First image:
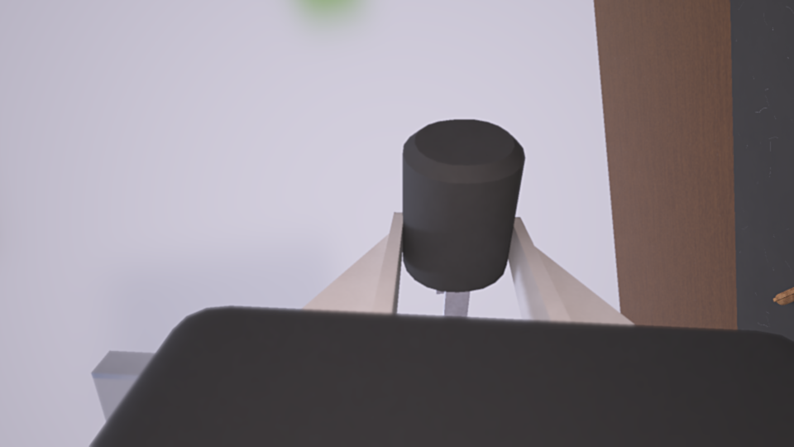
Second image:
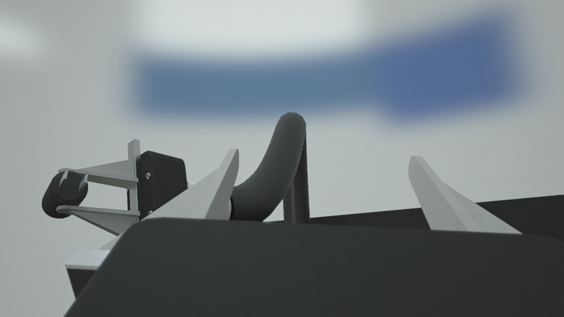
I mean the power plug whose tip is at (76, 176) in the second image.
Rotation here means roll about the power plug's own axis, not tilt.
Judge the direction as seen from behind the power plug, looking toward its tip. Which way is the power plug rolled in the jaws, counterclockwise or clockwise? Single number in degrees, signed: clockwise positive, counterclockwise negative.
-8
